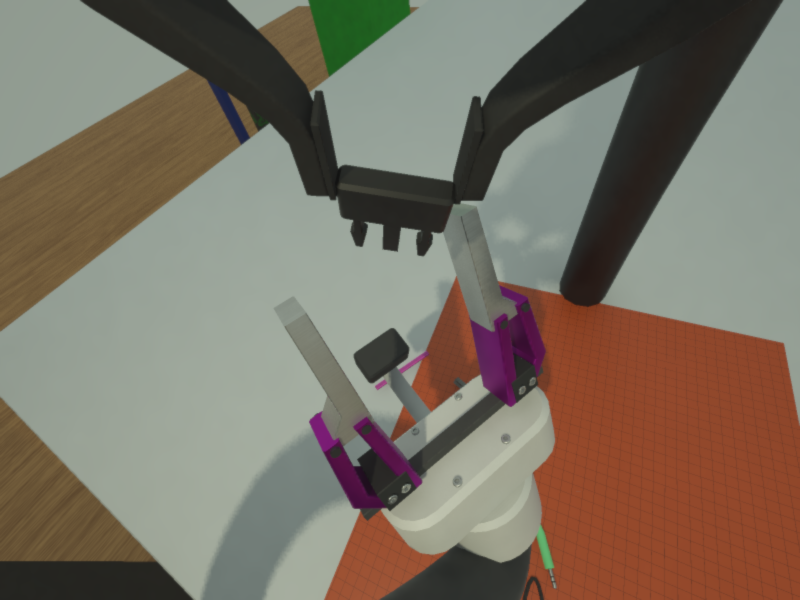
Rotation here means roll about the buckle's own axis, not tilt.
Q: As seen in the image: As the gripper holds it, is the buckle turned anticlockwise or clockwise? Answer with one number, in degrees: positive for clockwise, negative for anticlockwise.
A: 7
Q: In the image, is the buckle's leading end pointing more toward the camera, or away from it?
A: away
